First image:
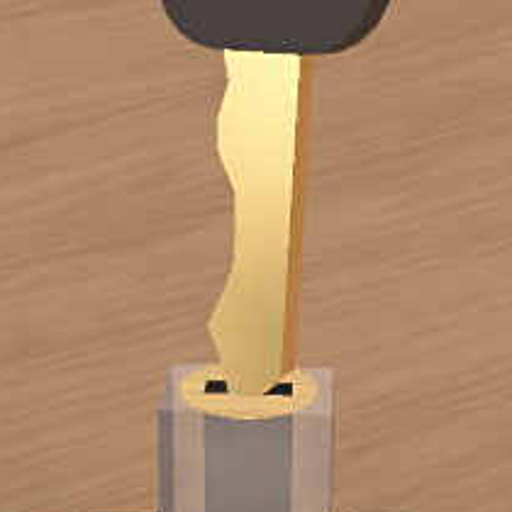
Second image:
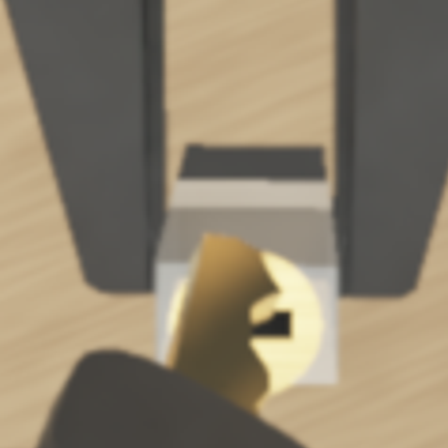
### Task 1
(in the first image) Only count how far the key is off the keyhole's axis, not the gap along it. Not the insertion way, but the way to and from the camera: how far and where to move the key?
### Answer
8 mm farther from the camera

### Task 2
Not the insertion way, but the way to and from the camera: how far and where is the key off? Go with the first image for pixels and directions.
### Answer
8 mm too close to the camera

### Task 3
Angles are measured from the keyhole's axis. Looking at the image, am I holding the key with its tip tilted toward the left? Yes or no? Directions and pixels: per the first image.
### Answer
Yes

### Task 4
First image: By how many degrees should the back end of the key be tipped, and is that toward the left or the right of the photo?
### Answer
3.0°, toward the left.

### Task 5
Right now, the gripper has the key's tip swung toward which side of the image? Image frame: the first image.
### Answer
Left

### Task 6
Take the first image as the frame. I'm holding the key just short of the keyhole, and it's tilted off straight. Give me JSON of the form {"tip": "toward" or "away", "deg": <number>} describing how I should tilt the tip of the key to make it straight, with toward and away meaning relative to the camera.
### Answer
{"tip": "away", "deg": 5.3}

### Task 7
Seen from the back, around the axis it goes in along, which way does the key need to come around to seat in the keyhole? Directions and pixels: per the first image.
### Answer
Counterclockwise

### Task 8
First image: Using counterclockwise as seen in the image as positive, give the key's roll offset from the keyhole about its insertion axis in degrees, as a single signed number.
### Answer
-28.8
